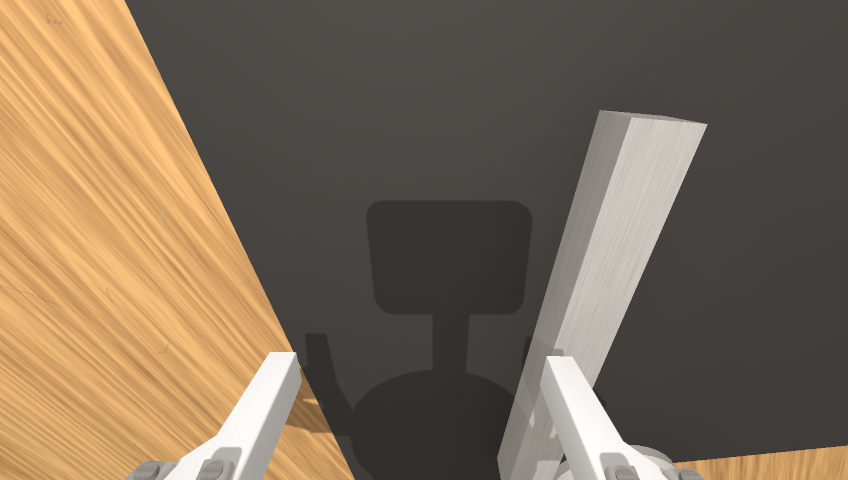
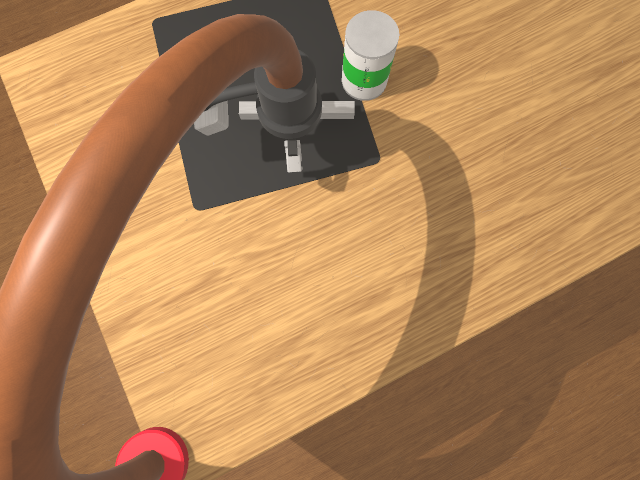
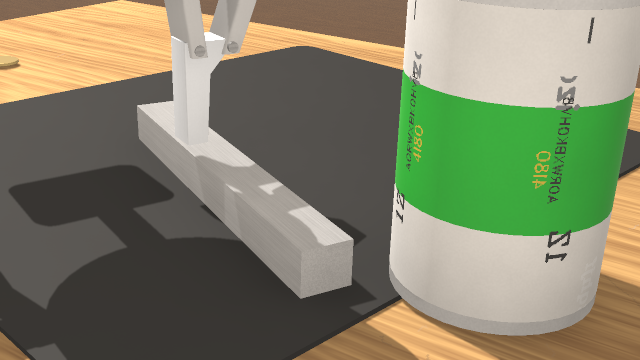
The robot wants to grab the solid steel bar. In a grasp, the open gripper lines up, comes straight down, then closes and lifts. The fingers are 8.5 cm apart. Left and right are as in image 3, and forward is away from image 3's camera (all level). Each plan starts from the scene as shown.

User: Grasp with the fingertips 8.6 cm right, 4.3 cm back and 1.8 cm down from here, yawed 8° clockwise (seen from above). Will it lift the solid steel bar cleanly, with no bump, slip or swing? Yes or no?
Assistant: No

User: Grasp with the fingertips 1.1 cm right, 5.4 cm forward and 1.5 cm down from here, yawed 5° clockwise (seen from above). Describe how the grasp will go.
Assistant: It swings in the fingers, since they grip too far from its center of mass.

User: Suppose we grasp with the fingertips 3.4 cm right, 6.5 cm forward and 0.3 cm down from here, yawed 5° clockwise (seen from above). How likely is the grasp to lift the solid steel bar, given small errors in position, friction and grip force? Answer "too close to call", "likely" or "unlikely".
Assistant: unlikely

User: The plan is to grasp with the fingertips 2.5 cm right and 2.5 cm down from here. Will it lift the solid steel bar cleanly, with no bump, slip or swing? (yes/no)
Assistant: no

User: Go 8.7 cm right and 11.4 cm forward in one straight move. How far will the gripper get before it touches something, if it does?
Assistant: All the way

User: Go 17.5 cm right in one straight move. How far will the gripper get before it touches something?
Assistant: About 12.6 cm
